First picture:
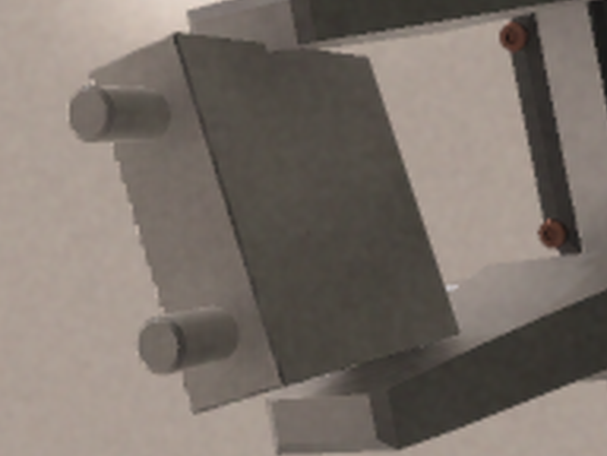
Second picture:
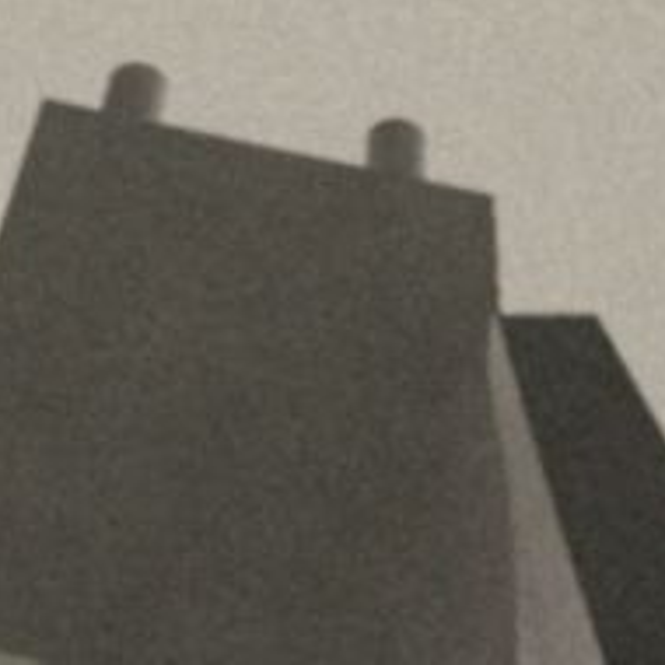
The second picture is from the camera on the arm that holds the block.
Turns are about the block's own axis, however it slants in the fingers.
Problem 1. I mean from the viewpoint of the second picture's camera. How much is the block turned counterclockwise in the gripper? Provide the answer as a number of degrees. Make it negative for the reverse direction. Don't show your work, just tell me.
-10
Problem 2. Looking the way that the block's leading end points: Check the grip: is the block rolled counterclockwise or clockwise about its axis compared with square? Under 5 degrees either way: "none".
Clockwise
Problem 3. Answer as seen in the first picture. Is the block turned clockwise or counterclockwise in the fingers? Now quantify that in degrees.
Counterclockwise, 10 degrees
